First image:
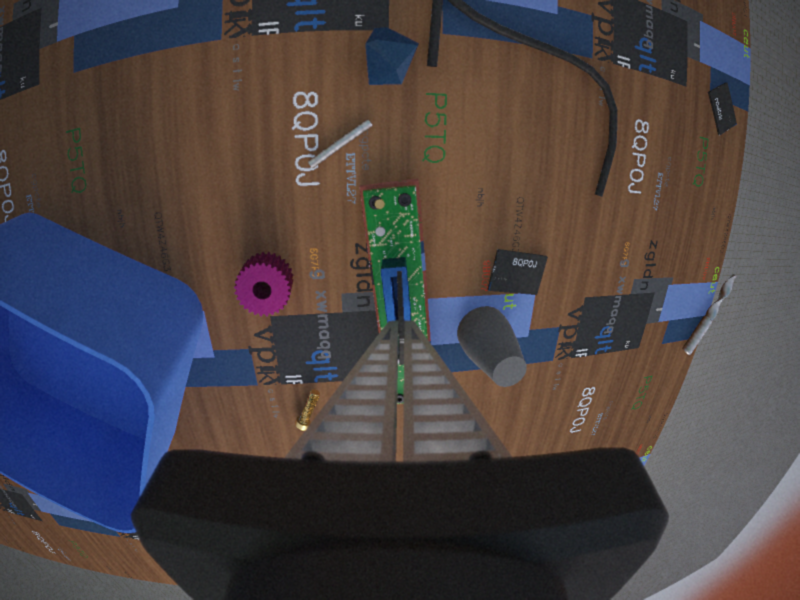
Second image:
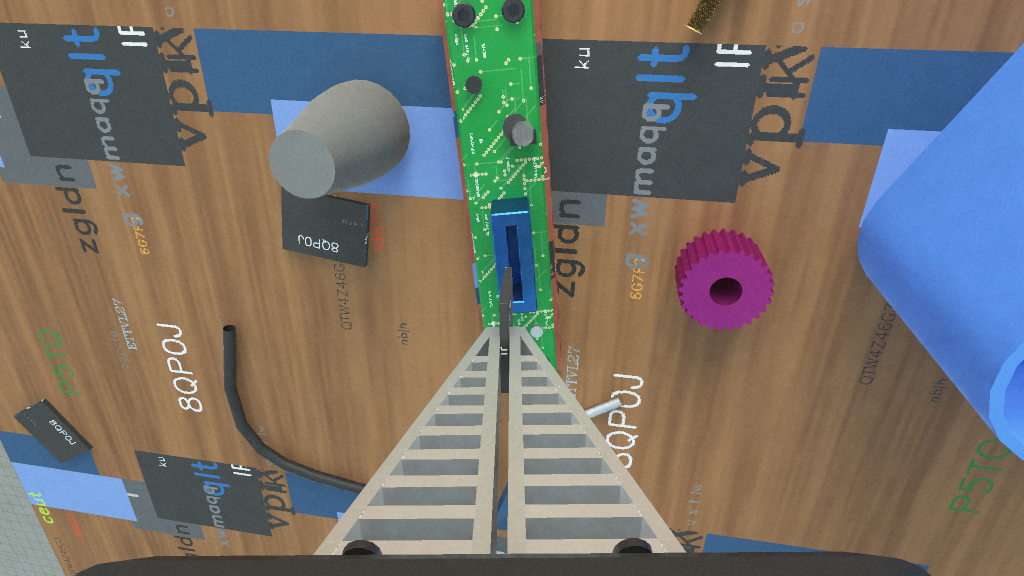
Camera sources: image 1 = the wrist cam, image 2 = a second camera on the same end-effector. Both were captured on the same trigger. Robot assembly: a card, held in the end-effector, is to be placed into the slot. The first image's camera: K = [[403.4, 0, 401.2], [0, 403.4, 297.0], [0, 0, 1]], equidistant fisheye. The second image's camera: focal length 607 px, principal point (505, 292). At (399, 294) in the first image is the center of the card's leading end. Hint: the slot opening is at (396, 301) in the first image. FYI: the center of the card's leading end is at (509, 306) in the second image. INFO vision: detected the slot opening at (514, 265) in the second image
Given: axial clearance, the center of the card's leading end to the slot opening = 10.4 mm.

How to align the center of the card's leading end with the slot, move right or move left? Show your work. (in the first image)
Leading end at (399, 294), slot at (396, 301)
Gap along the axis ≈ 10.4 mm
Pushed straight in, it lands at (400, 284)
Its miss has a component of 2.9 px right
Scale that way ≈ 2.15 px/mm
Offset = 2.9 / 2.15 = 1.3 mm
Answer: left

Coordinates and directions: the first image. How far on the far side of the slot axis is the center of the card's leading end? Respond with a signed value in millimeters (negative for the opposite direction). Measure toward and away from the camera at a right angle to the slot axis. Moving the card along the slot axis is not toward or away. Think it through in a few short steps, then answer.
The first image: leading end at (399, 294), slot at (396, 301)
The second image: leading end at (509, 306), slot at (514, 265)
Let g be the gap along the axis, d the offset away from the first image's camera, and s the offset to the right in the first image
s ≈ 1.4 mm
In the first image it looks -3.1 mm out along the axis: 0.44 g + 0.9 d - 0.01 s = -3.1
In the second image it looks 12.0 mm out along the axis: 0.41 g - 0.91 d - 0.05 s = 12.0
Solving: g = 10.5 mm, d = -8.5 mm
Answer: -8.5

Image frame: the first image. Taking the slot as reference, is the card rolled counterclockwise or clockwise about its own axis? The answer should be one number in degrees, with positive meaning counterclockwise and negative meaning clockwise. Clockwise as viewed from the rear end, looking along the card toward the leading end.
-4

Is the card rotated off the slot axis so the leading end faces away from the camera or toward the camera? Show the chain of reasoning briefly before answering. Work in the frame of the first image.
If it were straight, the card would be seen about 25° from end-on
It's seen about 34° from end-on
Its rear end leans 34 - 25 = 9° away from the camera, so its leading end points toward the camera
Answer: toward

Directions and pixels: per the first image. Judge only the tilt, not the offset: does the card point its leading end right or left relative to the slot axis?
left

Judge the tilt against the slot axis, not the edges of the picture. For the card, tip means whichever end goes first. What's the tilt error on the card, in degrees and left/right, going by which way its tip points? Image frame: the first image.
2° left

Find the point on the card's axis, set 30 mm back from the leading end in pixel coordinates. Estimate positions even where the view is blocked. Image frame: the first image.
(401, 338)

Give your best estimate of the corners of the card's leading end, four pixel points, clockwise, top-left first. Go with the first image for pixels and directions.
(396, 270), (401, 270), (402, 316), (398, 316)

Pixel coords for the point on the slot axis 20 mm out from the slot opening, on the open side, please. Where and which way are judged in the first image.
(395, 322)

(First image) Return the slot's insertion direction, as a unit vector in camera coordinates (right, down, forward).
[0.01, -0.44, 0.90]

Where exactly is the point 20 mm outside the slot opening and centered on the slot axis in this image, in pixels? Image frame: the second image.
(515, 294)

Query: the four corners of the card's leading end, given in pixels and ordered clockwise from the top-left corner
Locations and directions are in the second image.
(504, 266), (512, 266), (513, 343), (506, 343)

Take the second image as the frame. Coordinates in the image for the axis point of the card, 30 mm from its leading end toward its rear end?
(504, 346)

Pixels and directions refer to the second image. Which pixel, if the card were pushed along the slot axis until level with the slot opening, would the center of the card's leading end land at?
(509, 290)
